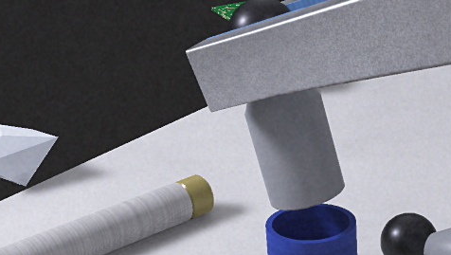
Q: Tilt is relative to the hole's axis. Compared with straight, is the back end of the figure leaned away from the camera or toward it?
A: Away from the camera
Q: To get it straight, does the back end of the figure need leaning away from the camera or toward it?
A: Toward the camera
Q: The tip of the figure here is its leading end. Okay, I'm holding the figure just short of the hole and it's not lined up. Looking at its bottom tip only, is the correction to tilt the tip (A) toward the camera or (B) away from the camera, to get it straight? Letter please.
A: B
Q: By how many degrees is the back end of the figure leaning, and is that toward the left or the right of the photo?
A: 12°, toward the left.
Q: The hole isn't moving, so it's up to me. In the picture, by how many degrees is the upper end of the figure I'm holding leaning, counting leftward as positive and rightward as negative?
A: 12°
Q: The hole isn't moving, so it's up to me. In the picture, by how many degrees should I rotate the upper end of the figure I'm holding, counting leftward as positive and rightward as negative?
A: -12°
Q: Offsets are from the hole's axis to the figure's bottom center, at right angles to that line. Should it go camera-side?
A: Yes.
